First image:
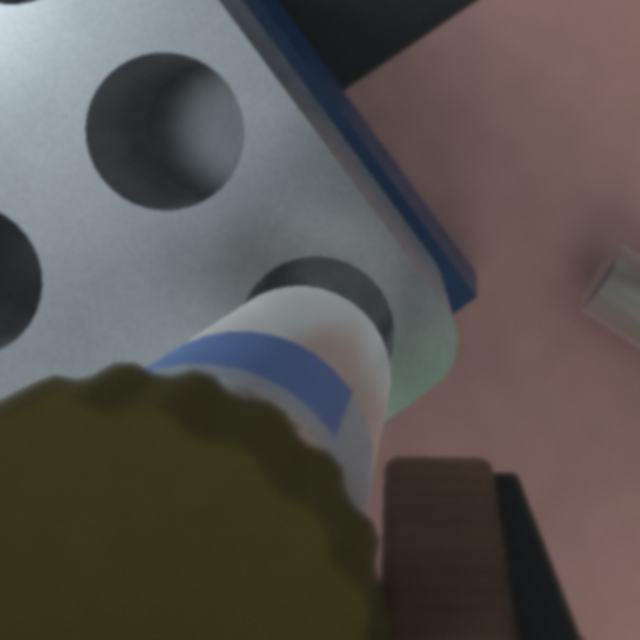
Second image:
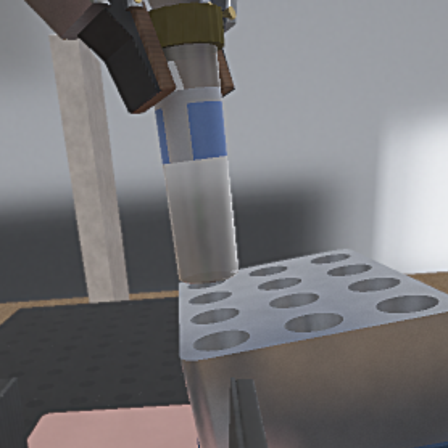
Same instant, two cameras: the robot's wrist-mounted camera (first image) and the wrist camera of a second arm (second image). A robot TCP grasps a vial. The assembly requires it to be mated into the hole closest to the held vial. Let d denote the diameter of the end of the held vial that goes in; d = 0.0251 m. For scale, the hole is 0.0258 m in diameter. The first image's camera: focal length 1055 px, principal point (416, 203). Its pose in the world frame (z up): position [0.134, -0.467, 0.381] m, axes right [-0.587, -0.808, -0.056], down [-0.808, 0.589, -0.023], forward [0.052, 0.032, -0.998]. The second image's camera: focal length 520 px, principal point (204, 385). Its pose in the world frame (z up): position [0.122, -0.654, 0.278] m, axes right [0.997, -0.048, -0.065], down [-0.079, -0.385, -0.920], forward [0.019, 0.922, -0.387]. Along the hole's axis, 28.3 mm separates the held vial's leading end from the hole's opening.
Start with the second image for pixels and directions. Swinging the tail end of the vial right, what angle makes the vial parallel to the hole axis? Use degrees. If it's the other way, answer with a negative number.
-3.7

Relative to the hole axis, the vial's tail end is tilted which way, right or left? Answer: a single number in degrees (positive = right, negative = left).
+3.7

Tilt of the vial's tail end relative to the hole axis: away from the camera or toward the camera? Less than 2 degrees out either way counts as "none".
none

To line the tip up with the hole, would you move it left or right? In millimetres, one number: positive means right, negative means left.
+0.2
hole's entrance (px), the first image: (316, 333)
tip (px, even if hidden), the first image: (300, 375)
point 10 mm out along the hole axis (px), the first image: (311, 346)
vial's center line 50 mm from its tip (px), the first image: (232, 475)
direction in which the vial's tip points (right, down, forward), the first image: [0.01, -0.02, 1.00]
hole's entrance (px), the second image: (221, 340)
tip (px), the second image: (209, 277)
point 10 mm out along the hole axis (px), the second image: (217, 318)
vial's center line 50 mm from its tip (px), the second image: (193, 147)
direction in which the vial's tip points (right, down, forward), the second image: [0.12, 0.91, 0.40]
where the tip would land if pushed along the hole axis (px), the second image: (220, 340)
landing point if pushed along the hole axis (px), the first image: (316, 334)

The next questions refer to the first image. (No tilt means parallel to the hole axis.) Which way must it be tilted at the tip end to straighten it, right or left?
left

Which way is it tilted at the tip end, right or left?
right
